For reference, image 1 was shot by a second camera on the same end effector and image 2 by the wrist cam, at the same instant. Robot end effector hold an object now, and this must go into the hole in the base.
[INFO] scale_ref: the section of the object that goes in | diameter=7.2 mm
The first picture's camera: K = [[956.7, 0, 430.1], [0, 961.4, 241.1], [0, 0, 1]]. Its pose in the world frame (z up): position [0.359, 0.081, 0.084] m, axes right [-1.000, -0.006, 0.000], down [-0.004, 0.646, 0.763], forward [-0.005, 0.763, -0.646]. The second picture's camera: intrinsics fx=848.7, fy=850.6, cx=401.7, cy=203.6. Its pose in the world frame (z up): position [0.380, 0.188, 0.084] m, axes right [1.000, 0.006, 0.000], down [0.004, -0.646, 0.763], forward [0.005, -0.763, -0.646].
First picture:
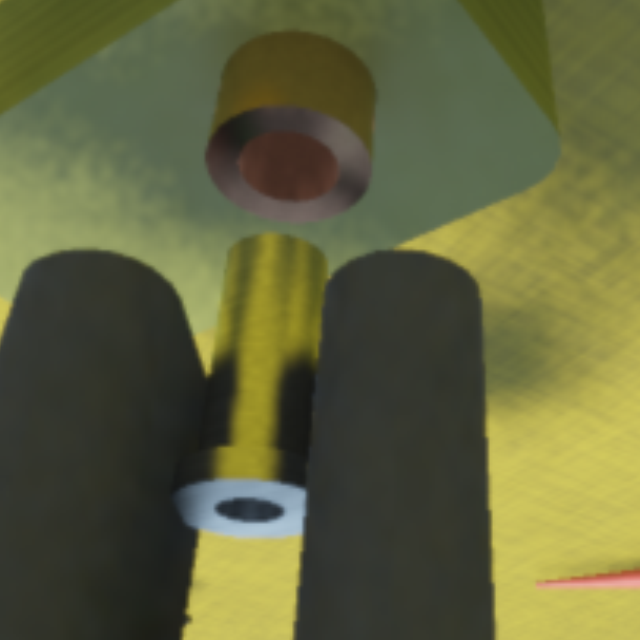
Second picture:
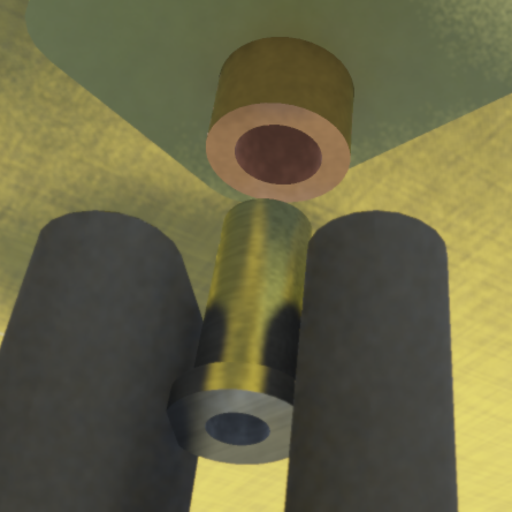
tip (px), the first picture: [277, 263]
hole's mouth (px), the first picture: [289, 167]
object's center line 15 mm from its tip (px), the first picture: [255, 464]
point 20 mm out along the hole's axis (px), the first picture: [258, 395]
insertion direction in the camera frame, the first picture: [0.00, -0.76, 0.65]
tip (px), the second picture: [268, 229]
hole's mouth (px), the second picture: [278, 155]
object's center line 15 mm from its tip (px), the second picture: [243, 390]
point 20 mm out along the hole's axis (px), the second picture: [252, 355]
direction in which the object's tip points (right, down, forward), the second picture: [0.00, -0.71, 0.70]
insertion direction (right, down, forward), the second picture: [0.00, -0.76, 0.65]
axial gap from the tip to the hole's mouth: 9 mm
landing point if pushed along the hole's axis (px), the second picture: [278, 150]
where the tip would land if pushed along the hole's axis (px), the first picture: [289, 173]

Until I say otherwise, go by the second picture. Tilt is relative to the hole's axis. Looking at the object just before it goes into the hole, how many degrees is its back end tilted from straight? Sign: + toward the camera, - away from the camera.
+4°

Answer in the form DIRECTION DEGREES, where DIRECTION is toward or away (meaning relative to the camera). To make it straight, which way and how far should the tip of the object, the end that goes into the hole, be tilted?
toward 4

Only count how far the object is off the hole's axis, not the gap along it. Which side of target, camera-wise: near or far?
Near.

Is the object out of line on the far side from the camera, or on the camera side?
On the camera side, 1 mm.

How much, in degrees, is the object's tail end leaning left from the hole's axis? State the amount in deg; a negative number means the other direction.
1

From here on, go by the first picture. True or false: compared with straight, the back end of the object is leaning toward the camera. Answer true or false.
false

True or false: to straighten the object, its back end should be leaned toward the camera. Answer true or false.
true

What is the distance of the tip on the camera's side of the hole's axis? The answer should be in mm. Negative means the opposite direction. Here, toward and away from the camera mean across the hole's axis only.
-1
